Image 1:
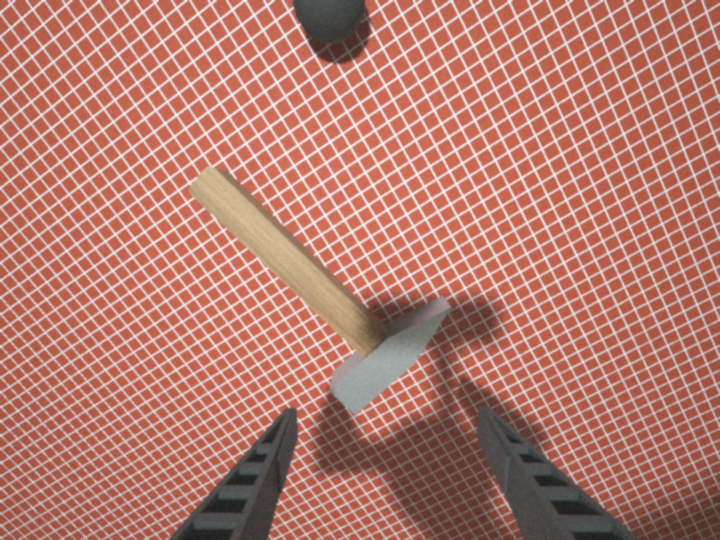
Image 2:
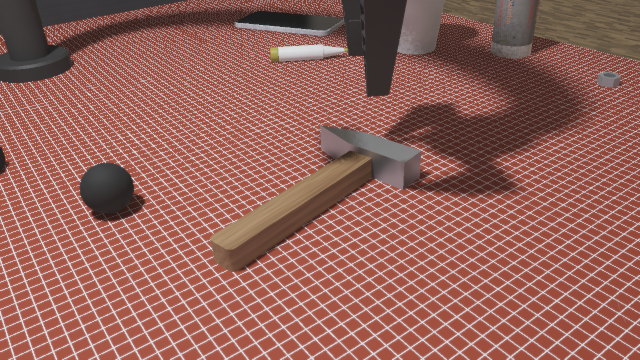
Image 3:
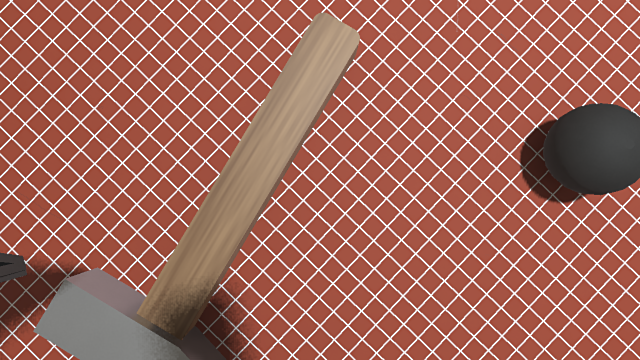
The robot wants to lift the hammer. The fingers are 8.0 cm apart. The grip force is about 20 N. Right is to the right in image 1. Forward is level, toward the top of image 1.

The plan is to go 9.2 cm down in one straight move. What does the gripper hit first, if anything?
The table
